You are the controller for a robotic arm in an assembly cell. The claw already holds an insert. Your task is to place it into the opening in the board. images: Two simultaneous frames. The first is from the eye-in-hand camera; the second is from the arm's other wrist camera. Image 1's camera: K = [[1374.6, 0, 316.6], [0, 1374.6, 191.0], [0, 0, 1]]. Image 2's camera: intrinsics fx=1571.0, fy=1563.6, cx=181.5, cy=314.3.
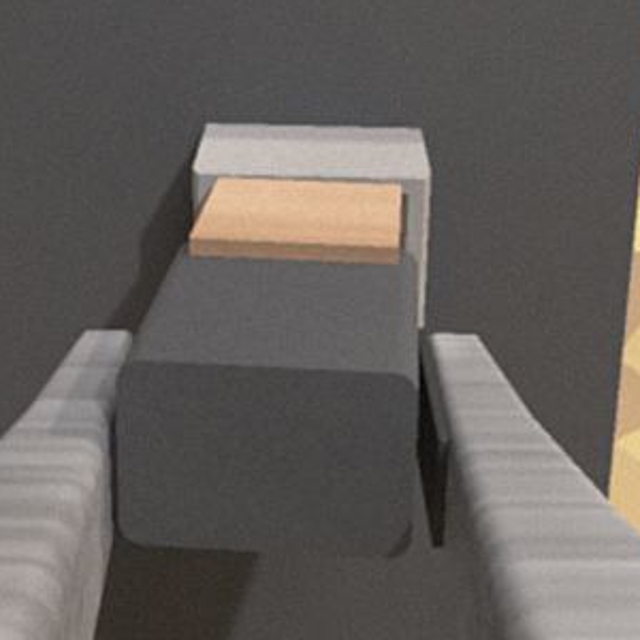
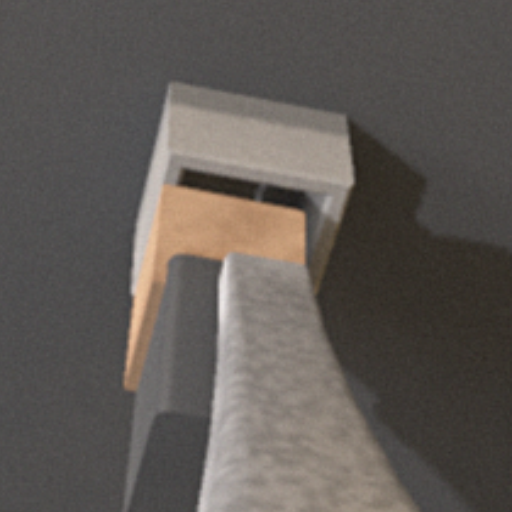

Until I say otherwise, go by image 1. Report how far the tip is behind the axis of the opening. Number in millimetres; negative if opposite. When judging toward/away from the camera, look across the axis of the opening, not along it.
-2.2
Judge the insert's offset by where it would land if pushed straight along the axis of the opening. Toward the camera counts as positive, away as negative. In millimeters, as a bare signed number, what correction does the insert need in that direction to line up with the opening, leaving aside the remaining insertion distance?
-2.2
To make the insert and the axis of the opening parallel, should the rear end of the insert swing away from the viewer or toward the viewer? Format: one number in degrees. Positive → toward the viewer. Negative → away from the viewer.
-1
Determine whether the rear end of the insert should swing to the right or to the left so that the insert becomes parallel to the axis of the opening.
right
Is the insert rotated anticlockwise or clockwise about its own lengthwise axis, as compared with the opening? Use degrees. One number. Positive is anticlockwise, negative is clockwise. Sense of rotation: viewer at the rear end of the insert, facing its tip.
0
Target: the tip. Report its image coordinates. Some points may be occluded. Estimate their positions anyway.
(308, 264)
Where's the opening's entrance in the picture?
(309, 281)
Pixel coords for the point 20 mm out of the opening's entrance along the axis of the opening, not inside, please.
(305, 392)
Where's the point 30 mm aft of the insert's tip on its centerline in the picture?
(270, 436)
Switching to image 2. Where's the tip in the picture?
(218, 249)
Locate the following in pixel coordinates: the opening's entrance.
(239, 242)
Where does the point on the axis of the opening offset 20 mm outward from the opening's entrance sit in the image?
(241, 367)
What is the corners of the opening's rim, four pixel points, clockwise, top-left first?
(184, 171), (326, 198), (290, 309), (155, 285)
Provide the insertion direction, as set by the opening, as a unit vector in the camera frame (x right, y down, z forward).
[0.02, -0.62, 0.78]
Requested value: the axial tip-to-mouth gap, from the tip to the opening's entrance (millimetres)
1.7 mm
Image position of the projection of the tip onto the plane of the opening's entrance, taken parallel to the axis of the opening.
(218, 239)
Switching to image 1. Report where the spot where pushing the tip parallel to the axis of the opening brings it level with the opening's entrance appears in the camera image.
(308, 256)
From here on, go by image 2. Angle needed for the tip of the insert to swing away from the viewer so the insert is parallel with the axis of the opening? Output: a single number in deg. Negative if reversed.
3
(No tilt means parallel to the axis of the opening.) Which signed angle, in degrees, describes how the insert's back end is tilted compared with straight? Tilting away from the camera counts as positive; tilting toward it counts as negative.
+3°
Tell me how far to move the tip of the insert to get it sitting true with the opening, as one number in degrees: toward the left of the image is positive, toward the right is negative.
2°
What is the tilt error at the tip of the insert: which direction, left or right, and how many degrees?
Right, 2°
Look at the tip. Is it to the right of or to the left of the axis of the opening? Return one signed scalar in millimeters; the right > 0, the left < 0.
-2.2
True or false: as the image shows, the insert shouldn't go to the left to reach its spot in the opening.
True
